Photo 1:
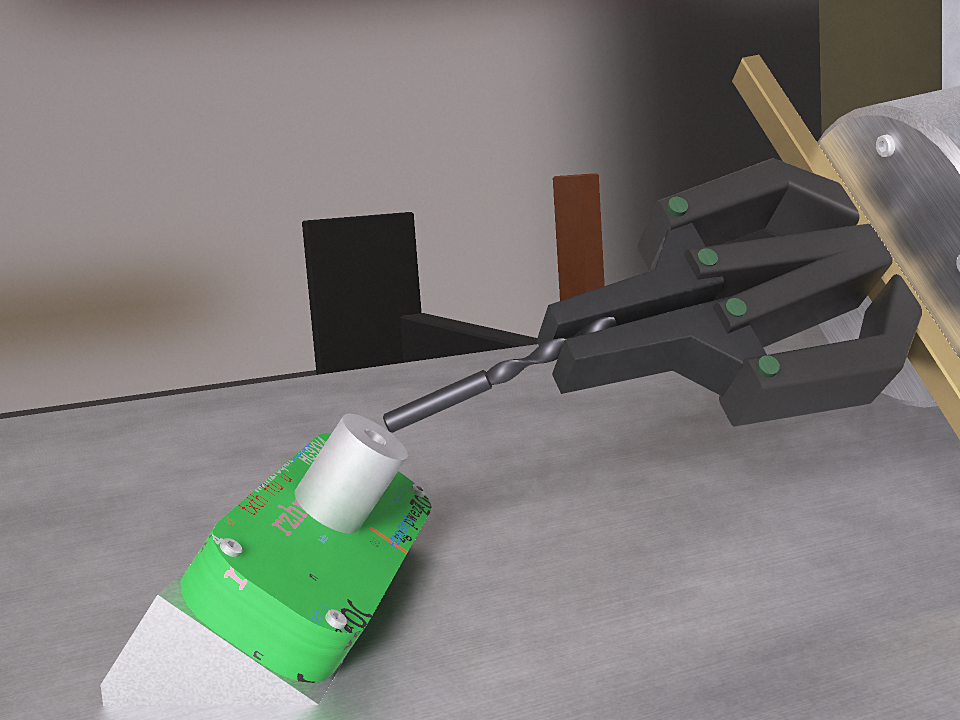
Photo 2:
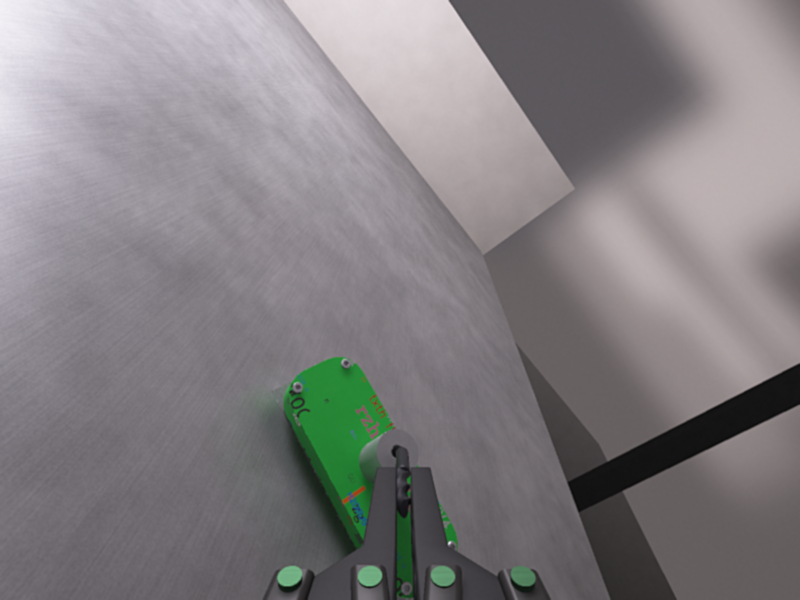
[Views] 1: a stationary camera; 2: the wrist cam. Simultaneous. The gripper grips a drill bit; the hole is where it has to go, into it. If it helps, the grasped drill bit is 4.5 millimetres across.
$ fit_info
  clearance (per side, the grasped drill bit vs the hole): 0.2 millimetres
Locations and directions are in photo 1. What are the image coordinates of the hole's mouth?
(375, 436)
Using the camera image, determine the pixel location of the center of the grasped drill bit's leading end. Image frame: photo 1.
(386, 424)
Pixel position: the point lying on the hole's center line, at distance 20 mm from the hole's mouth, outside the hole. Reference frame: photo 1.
(424, 361)
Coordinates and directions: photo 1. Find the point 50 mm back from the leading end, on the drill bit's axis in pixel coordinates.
(597, 330)
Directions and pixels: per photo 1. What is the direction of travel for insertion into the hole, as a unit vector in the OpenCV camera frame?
[-0.55, 0.81, 0.21]
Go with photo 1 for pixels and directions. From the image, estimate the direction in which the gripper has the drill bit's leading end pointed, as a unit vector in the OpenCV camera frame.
[-0.91, 0.41, 0.03]
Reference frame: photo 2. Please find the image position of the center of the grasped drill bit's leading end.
(402, 453)
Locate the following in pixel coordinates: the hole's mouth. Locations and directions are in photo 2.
(398, 451)
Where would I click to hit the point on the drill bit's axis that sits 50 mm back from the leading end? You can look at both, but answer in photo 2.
(404, 502)
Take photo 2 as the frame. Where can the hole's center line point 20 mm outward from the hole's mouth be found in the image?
(421, 440)
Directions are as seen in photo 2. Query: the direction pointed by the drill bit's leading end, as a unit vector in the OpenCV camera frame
[0.00, 0.09, 1.00]
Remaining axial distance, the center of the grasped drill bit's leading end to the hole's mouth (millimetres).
3 mm
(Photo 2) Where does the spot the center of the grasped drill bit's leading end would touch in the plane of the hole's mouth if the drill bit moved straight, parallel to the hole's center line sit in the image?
(398, 454)
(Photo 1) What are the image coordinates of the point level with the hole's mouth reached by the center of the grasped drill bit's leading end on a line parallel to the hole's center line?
(378, 436)
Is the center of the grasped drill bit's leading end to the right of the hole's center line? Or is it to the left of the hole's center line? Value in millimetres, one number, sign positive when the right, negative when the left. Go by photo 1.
1
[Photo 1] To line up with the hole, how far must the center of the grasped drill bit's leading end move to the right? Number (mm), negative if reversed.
-1
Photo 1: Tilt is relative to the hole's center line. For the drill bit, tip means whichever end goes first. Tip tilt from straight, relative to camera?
9° toward the camera.
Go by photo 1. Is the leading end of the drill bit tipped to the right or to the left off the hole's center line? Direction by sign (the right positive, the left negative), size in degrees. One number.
-32
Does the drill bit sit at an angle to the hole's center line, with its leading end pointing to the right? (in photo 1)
no
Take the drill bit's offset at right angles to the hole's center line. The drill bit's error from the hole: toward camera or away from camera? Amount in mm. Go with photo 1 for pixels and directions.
Away from camera, 1 mm.
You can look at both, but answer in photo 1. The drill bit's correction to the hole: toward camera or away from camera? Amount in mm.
Toward camera, 1 mm.
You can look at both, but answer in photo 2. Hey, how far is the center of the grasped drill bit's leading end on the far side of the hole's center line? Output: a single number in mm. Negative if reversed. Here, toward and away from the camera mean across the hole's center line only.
0
